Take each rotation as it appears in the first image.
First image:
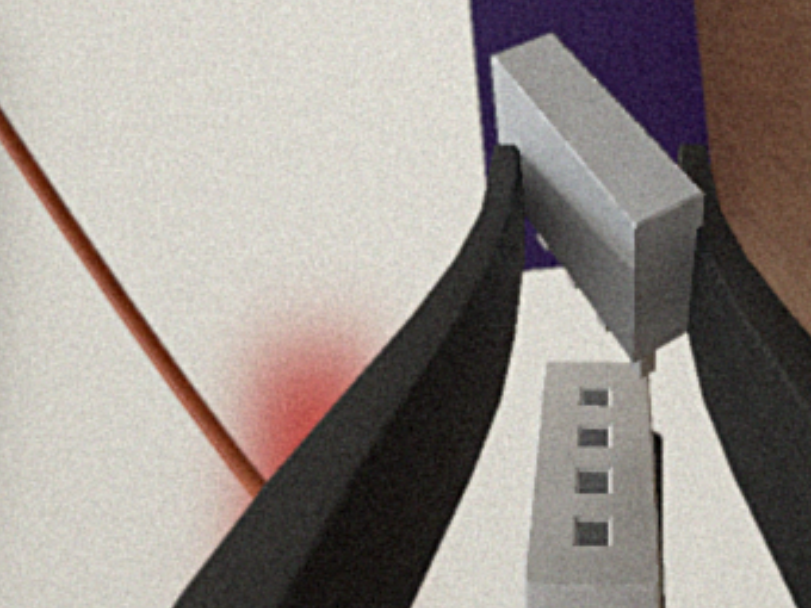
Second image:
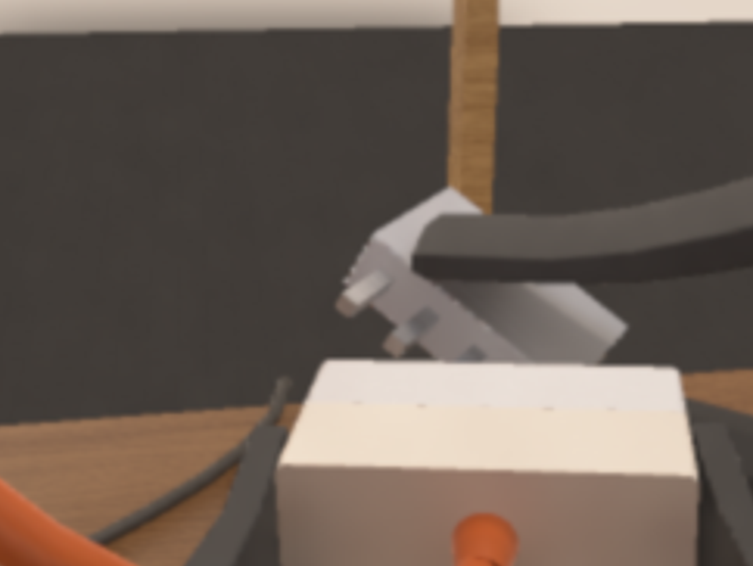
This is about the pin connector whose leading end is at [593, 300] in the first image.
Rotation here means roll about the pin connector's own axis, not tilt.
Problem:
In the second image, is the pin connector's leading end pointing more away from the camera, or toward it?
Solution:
toward
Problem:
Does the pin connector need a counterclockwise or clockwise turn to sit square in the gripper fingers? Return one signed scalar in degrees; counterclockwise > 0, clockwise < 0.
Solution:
-31.8
